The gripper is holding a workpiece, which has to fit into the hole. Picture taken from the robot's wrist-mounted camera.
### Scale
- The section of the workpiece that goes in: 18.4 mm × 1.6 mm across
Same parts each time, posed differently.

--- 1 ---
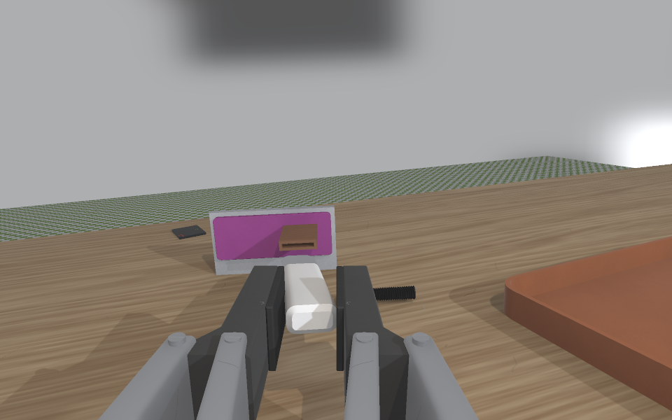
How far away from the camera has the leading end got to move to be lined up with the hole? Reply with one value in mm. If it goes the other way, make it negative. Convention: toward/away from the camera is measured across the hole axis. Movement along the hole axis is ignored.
-3.5
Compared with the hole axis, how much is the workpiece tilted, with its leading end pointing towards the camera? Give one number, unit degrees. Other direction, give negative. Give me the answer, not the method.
-9.5
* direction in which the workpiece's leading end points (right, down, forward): [-0.13, -0.09, 0.99]
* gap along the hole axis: 9.1 mm

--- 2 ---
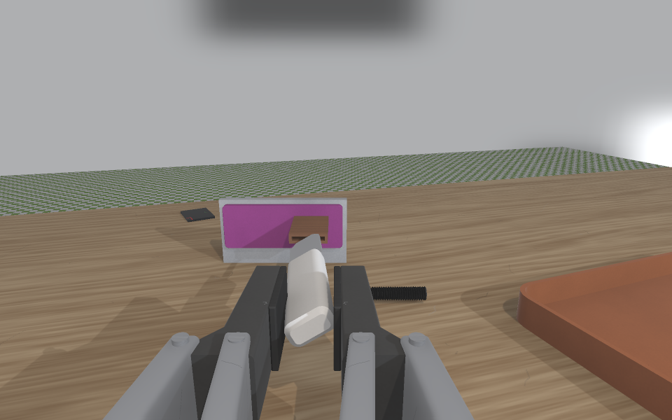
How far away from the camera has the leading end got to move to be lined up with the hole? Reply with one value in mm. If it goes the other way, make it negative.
+0.3
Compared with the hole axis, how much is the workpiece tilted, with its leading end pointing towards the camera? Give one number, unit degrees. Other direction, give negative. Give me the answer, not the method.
-5.2
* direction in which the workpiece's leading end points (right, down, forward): [-0.09, -0.21, 0.97]
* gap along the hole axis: 2.2 mm

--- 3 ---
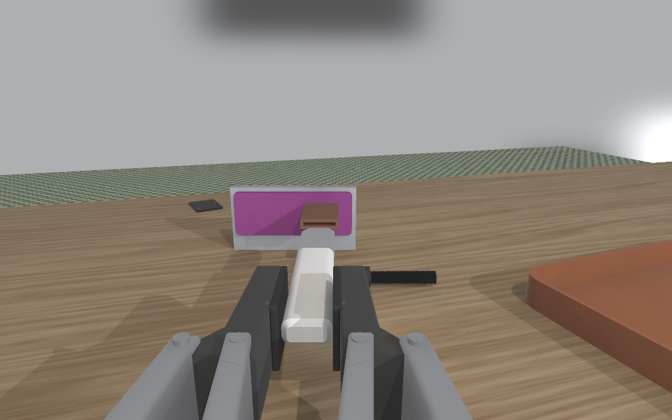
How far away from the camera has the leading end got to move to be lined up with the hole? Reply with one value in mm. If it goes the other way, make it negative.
0.0
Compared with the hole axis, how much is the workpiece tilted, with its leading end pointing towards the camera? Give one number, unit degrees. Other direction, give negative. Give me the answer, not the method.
0.0
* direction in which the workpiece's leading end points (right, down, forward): [0.00, -0.29, 0.96]
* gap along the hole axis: 7.7 mm

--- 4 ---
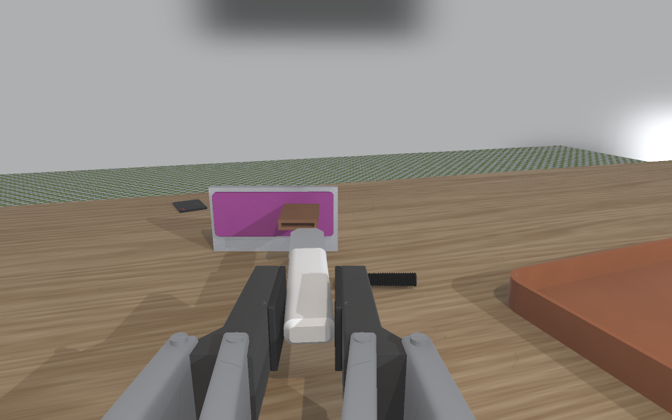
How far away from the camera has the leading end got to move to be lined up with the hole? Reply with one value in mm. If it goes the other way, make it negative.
-0.4
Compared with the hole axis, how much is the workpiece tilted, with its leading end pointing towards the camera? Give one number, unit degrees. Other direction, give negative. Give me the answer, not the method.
-1.1
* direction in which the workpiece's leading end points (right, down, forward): [-0.07, -0.28, 0.96]
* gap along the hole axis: 1.8 mm
